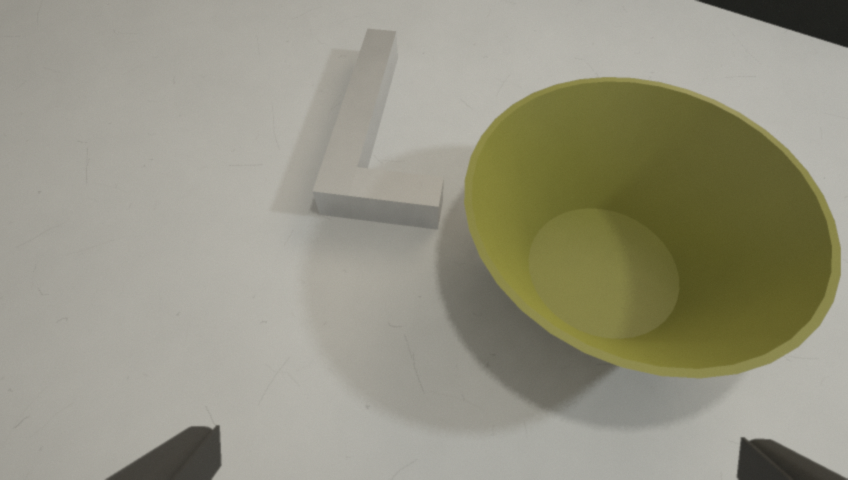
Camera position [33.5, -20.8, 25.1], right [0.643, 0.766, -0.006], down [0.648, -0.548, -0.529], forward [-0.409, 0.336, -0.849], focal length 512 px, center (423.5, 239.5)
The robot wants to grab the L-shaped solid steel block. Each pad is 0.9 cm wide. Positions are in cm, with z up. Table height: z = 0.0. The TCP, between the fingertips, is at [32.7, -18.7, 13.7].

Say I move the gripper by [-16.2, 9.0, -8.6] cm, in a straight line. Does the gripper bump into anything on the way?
Yes
